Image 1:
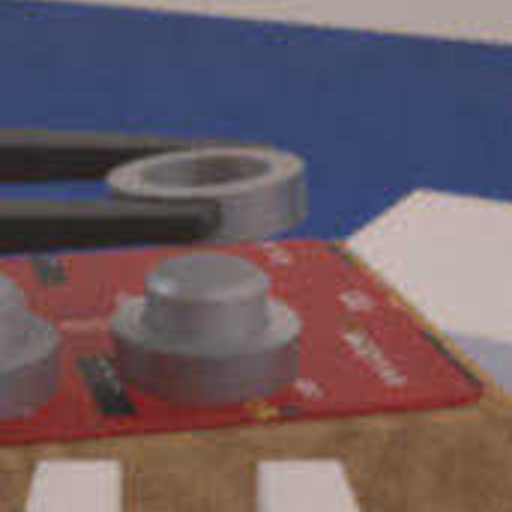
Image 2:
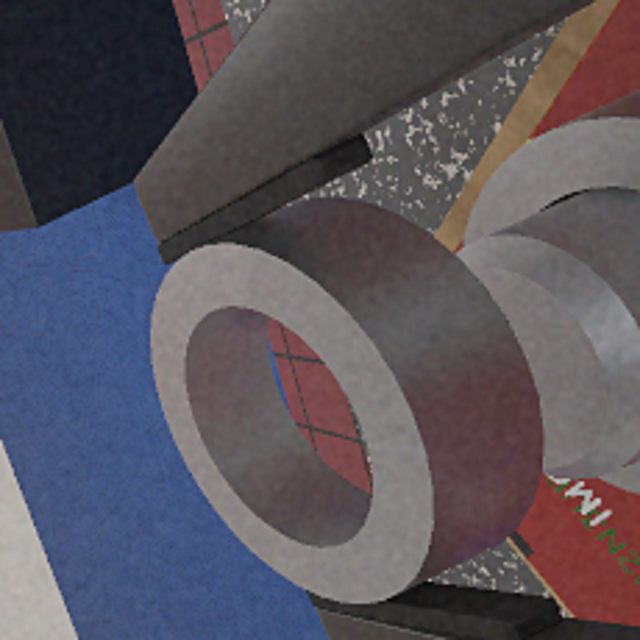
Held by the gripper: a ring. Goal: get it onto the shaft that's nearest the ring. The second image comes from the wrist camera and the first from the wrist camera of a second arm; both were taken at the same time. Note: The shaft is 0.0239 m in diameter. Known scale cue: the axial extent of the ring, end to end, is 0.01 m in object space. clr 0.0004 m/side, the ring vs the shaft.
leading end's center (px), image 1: (209, 220)
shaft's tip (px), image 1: (206, 269)
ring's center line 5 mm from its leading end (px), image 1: (207, 194)
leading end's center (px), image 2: (361, 385)
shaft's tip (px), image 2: (506, 369)
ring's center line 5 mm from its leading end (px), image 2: (312, 408)
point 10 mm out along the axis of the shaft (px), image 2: (399, 416)
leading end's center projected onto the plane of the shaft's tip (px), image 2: (479, 332)
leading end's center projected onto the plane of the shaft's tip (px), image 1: (208, 276)

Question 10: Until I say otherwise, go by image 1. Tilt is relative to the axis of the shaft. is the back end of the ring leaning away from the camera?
yes

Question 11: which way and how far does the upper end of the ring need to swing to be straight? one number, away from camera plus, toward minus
-2.2°

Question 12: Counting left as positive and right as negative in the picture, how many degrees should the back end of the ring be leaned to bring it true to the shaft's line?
-5.2°

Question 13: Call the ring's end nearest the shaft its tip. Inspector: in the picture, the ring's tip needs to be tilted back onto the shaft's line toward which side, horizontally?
Left

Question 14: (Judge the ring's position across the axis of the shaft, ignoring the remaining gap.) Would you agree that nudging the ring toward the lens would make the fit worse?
Yes

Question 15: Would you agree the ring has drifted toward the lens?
Yes
